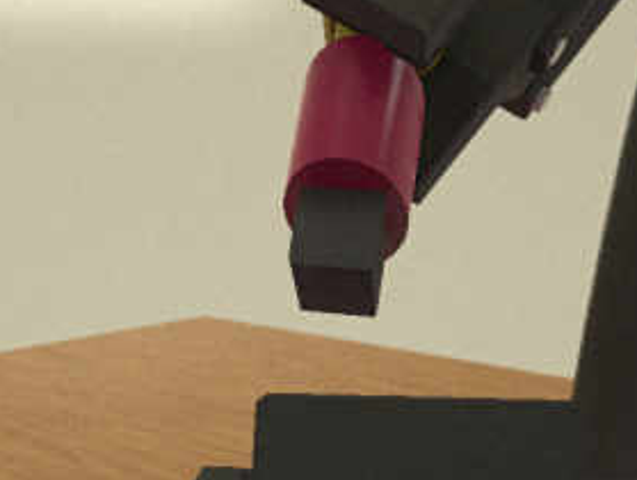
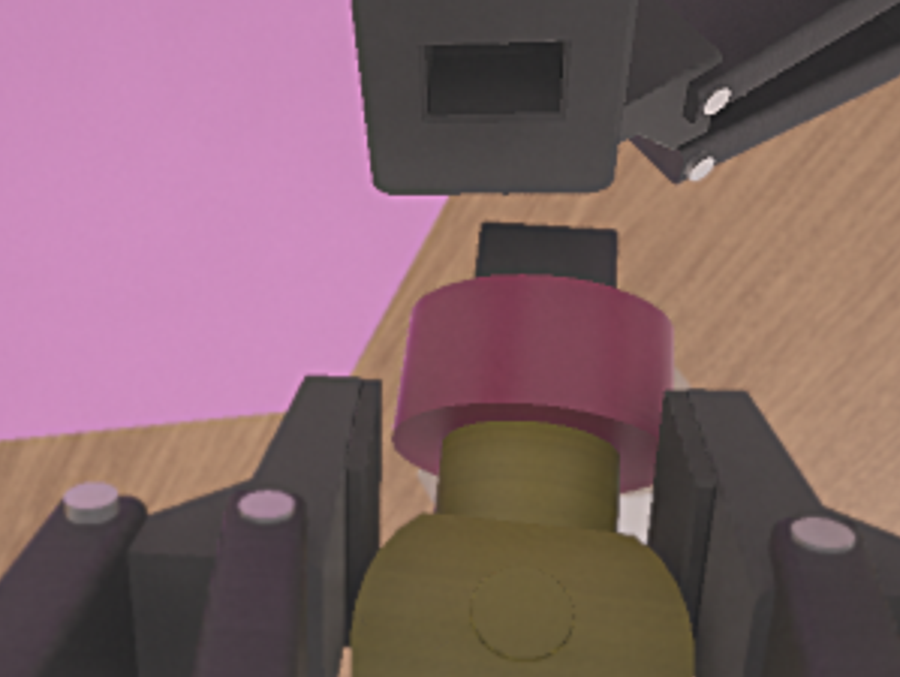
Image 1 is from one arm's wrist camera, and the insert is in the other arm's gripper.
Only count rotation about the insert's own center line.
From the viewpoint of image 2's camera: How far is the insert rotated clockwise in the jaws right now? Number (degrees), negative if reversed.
0
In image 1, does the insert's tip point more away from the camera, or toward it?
toward
